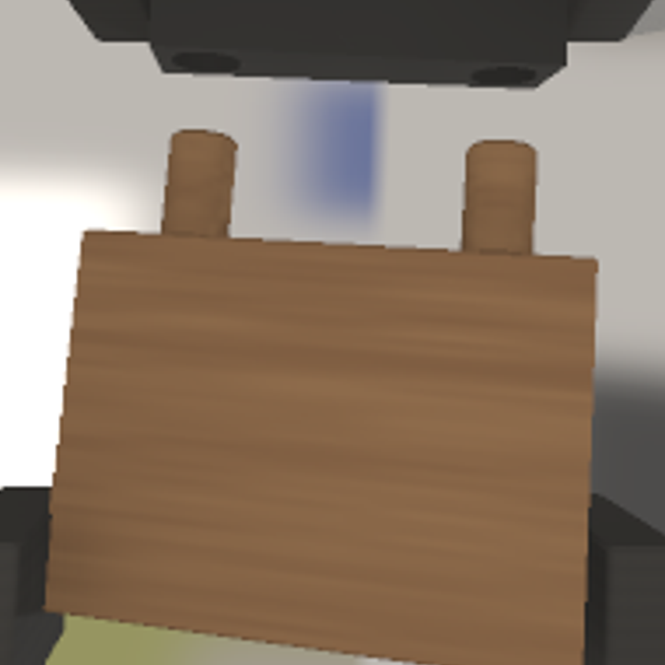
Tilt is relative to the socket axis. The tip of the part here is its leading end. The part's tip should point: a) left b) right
a
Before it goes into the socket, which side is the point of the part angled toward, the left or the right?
It's angled toward the right.
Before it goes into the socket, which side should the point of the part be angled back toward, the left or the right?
It should be angled back toward the left.
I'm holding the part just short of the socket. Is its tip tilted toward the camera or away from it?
Away from the camera.
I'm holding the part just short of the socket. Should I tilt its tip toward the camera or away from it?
Toward the camera.
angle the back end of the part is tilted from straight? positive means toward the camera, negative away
+3°
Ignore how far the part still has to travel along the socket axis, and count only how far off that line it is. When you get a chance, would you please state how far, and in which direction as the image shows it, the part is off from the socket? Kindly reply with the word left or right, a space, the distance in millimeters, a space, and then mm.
left 0.9 mm
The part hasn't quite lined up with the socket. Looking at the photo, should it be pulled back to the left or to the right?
It should be pulled back to the right.
